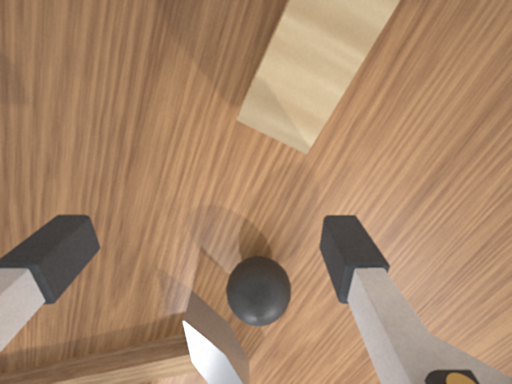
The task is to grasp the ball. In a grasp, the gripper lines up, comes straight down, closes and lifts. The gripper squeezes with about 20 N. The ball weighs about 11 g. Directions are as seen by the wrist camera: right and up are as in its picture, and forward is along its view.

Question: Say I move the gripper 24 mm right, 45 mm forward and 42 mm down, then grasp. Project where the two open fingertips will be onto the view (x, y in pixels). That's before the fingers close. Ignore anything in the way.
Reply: [198, 301] and [345, 300]

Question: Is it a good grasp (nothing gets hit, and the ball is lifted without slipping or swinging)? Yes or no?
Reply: Yes
